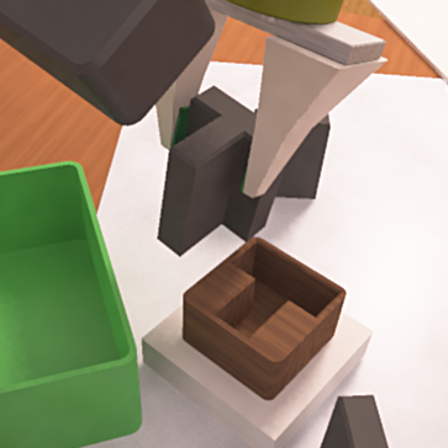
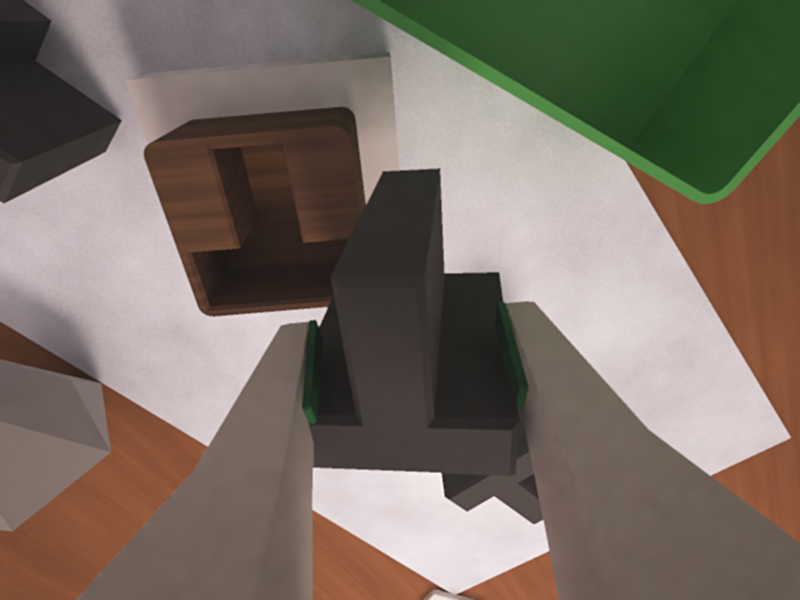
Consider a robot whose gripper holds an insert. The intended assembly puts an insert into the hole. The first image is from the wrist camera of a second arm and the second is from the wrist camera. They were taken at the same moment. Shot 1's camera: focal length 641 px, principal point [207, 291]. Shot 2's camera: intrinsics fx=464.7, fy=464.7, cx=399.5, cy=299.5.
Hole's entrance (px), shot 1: [265, 293]
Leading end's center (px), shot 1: [200, 225]
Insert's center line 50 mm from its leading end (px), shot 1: [219, 133]
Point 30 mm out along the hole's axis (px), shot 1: [273, 240]
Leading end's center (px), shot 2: [417, 248]
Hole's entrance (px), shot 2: [267, 231]
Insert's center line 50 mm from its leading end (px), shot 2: [390, 389]
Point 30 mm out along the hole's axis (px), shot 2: [237, 289]
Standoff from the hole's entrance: 11.0 mm
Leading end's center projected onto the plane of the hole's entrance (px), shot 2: [414, 230]
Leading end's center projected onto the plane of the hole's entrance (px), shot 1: [199, 244]
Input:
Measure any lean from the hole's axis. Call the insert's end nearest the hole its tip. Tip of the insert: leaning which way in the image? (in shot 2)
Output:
Right
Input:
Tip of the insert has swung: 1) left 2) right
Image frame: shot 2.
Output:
2
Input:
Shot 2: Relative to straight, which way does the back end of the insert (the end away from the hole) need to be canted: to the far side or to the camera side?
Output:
Camera side
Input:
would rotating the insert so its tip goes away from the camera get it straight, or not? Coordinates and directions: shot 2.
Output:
yes
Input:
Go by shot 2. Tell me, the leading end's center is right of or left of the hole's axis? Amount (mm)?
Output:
Right, 37.8 mm
